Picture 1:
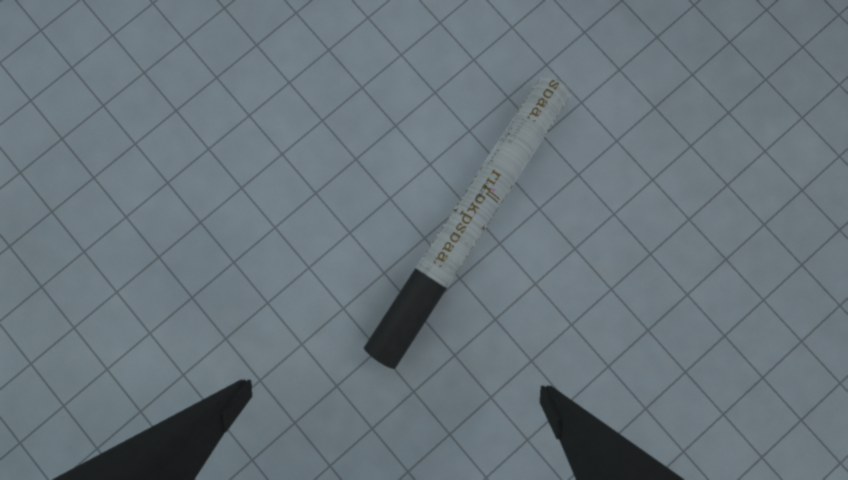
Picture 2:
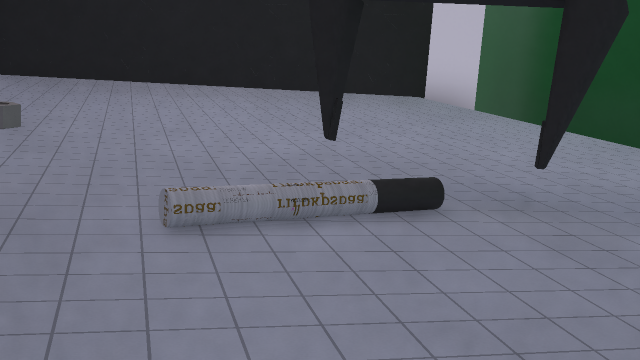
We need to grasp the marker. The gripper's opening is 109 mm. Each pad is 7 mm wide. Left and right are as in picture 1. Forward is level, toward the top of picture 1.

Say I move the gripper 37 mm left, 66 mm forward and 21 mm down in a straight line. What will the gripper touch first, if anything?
The marker
